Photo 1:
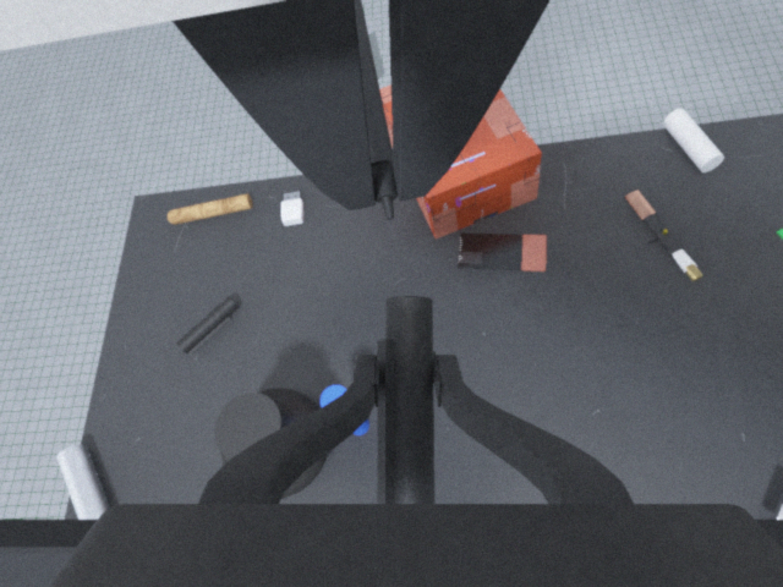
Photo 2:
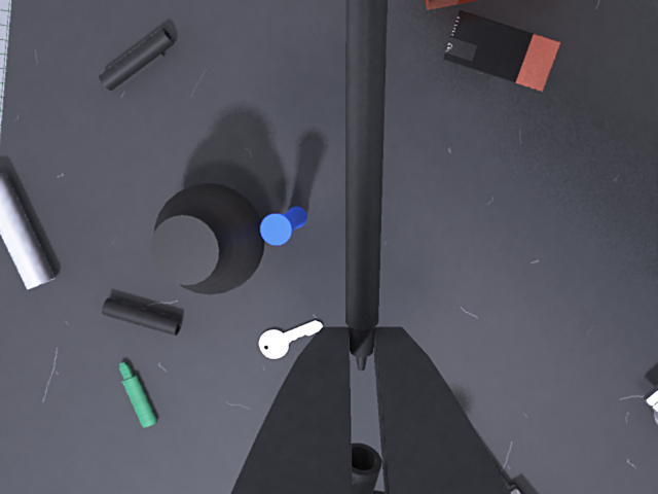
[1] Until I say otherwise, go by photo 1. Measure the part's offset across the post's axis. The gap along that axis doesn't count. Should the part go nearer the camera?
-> No
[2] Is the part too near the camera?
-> Yes
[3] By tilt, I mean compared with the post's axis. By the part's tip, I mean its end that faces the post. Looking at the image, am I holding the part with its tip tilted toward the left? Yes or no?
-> No
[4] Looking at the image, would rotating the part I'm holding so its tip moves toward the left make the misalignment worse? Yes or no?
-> No
